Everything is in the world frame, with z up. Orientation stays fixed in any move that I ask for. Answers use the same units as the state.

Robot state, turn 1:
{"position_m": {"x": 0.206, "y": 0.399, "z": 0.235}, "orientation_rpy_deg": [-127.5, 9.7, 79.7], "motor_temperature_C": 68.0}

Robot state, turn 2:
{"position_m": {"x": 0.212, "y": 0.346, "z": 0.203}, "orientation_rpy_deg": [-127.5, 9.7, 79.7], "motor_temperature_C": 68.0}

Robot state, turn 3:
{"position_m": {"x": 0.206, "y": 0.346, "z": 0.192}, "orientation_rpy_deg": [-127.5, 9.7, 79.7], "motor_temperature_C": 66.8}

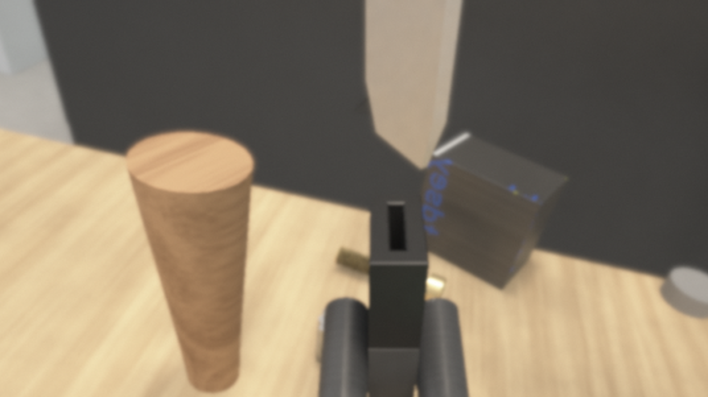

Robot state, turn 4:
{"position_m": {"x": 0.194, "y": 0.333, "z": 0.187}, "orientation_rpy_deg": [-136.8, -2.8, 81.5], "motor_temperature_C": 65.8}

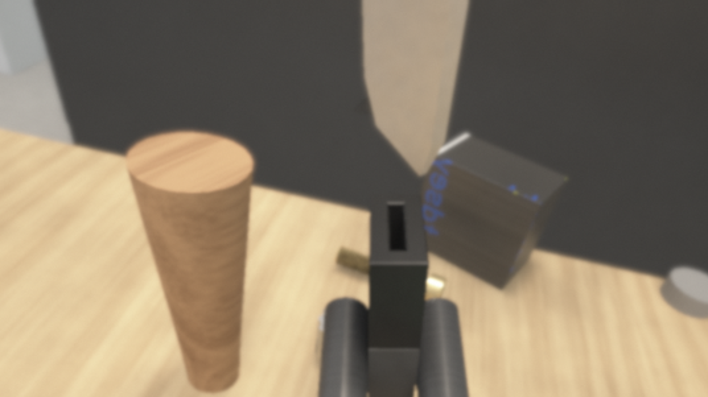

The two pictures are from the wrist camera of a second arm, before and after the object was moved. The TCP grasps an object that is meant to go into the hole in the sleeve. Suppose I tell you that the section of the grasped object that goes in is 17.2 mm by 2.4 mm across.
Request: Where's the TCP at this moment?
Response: {"x": 0.194, "y": 0.333, "z": 0.187}
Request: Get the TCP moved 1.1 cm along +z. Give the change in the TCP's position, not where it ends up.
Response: {"x": 0.000, "y": 0.000, "z": 0.011}
